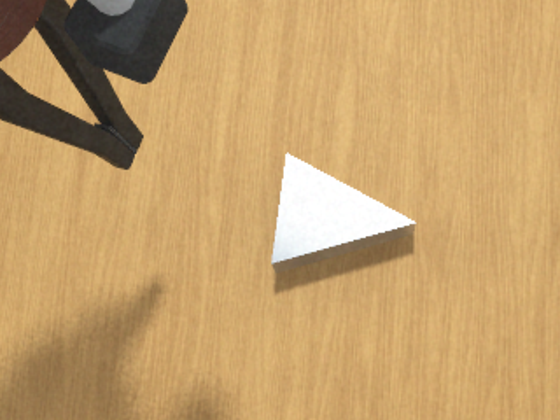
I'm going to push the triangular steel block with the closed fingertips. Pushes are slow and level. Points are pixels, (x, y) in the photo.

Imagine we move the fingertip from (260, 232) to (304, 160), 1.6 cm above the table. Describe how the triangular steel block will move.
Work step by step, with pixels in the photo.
In the photo, it goes mostly up.
The center of mass is at (325, 218).
The push's line passes left of the center of mass.
Pushing up, left of the center of mass, turns it clockwise.
Answer: It slides, and turns clockwise by about 20° (seen from above).
